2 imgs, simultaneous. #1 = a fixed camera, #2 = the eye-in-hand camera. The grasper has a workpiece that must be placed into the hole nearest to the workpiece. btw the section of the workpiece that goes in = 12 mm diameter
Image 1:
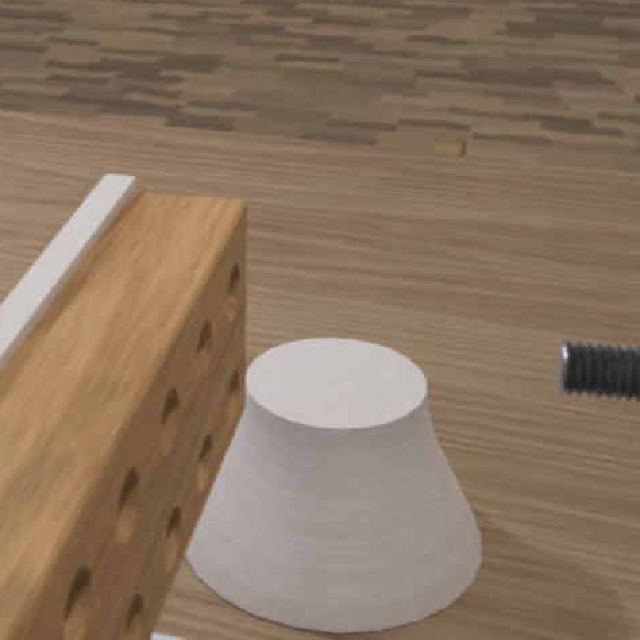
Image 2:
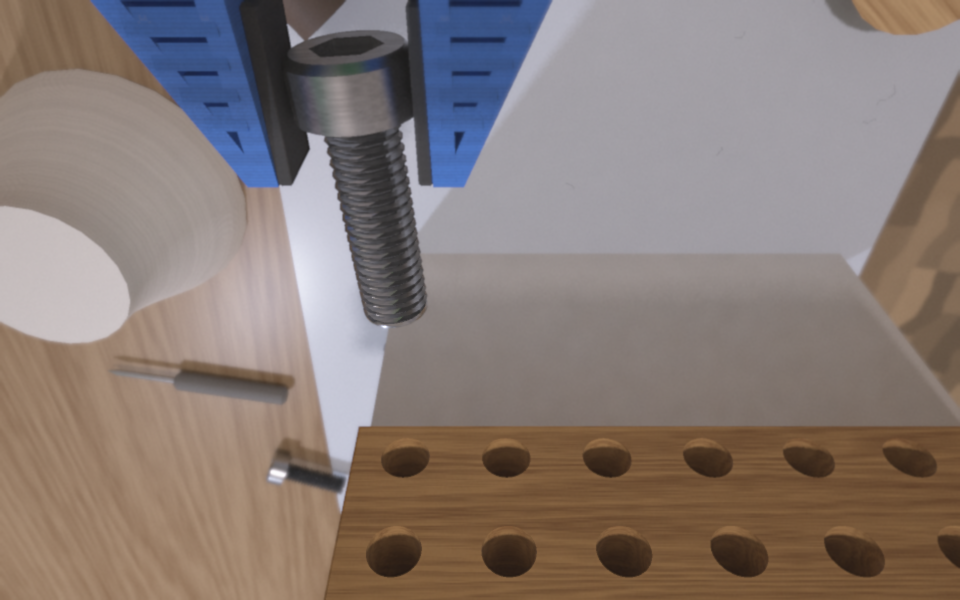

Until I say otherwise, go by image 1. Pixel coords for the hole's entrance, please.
[233, 292]
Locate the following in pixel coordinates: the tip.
[559, 367]
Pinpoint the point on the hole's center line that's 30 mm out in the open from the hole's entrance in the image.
[368, 305]
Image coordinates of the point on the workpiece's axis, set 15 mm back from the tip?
[636, 374]
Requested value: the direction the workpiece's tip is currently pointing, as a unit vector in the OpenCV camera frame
[-0.97, -0.09, 0.25]
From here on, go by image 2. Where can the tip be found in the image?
[396, 308]
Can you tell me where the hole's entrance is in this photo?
[393, 550]
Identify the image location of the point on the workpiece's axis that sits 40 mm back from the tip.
[355, 92]
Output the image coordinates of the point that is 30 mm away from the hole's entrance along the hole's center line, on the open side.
[381, 475]
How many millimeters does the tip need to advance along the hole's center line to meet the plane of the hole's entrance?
70 mm
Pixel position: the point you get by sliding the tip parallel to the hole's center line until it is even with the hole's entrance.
[421, 525]
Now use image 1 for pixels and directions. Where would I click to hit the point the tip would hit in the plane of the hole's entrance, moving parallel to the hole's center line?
[227, 331]
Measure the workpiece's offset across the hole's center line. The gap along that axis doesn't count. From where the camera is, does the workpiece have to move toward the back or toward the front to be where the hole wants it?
back
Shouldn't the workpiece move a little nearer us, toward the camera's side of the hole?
No
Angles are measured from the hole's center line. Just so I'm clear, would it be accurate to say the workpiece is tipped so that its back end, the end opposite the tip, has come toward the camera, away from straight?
No
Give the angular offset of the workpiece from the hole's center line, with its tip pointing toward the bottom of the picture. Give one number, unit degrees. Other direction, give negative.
+1
